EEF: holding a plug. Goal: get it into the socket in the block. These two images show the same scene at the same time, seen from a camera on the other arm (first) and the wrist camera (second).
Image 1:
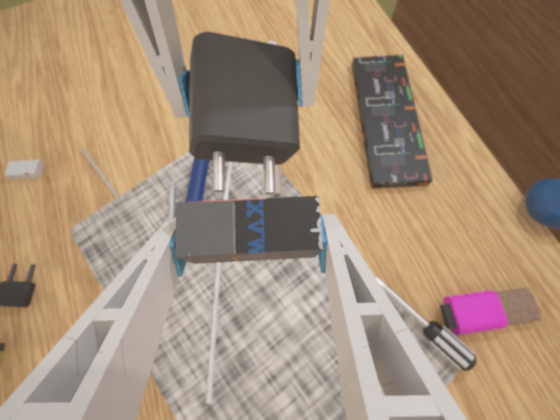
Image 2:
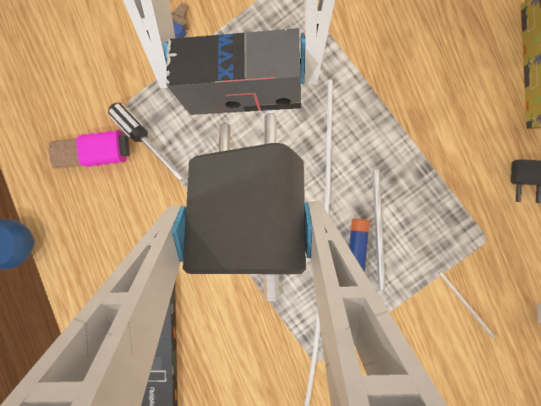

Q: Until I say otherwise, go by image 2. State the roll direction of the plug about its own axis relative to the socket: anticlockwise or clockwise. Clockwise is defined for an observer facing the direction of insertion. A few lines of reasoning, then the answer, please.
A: Across its tip, its midline runs from [220, 125] to [275, 114]
Matched to the socket, that would run from [216, 121] to [278, 118]
So it's rolled about 18° anticlockwise
Final answer: Anticlockwise

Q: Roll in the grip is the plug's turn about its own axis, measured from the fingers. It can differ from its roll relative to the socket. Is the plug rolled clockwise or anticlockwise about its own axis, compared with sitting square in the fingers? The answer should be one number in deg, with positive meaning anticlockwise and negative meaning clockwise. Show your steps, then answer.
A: Across its tip, its midline runs from [220, 125] to [275, 114]
Square in the fingers, that would run from [216, 120] to [278, 120]
So it's rolled about 23° anticlockwise
Final answer: 23

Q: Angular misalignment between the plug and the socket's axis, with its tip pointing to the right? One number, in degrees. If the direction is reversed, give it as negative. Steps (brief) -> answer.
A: Tip at [247, 120]
50 mm back along its center line: [244, 256]
If it were straight, that would be at [248, 256]
The difference has a component of 3.5 px to the left
At about 2.9 px/mm, that's 3.5 / 2.9 = 1.2 mm
Its back end leans asin(1.2 / 50) = 1° that way, so its tip points to the right
Final answer: 1

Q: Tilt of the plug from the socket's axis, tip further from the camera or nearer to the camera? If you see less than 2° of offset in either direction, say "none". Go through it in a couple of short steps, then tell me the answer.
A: If it were straight, the plug would be seen about 68° from end-on
It's seen about 64° from end-on
Its back end leans 68 - 64 = 4° nearer to the camera, so its tip points further from the camera
Final answer: Further

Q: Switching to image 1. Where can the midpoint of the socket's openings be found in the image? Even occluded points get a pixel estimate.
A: [234, 212]

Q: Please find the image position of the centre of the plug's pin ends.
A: [245, 193]

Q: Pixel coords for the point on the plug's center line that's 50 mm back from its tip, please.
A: [243, 69]

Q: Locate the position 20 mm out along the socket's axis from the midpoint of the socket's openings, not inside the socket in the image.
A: [233, 160]

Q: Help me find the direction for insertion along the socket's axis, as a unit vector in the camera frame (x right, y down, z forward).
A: [0.05, 0.97, -0.24]

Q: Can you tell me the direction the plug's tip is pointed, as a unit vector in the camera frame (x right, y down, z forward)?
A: [0.04, 0.98, -0.18]

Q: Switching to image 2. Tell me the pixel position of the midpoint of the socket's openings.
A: [257, 103]

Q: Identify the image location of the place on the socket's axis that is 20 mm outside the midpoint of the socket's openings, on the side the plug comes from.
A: [258, 154]

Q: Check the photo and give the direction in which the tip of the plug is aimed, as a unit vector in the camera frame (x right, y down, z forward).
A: [0.00, -0.98, 0.21]

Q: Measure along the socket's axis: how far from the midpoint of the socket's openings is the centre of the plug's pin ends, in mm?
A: 6.7 mm

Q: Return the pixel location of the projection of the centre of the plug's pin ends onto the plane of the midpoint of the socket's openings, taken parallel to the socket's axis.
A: [246, 103]

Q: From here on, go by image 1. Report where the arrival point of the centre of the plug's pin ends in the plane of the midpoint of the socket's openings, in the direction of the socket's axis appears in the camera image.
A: [245, 211]

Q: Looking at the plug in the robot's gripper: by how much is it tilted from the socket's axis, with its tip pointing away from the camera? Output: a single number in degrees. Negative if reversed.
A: 4

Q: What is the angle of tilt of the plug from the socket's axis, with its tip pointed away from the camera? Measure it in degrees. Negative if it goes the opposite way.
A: 4
